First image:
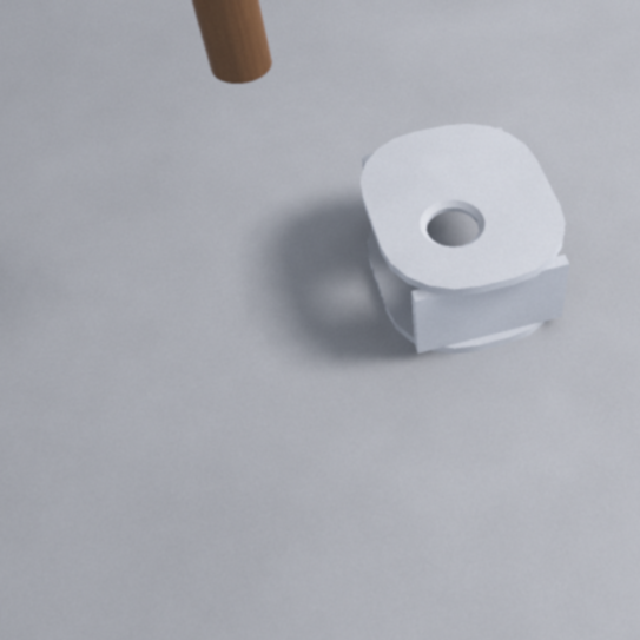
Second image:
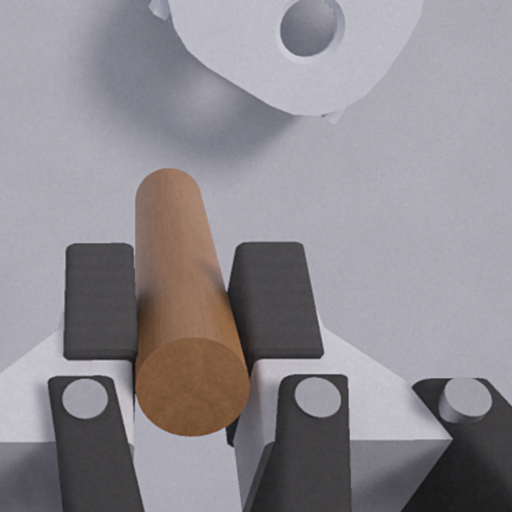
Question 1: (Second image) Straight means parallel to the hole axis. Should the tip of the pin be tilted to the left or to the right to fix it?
The tip should be tilted to the left.

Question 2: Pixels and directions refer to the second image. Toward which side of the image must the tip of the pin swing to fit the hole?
Left

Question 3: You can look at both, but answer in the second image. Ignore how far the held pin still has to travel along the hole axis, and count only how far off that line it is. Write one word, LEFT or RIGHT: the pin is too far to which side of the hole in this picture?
LEFT

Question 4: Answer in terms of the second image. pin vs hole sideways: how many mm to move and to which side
32.2 mm, right

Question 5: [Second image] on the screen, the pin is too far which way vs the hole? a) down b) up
a

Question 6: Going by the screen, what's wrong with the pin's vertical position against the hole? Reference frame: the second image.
It's low

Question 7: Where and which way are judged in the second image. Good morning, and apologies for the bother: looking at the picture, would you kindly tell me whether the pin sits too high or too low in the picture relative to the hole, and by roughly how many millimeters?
Too low, by 25.4 mm
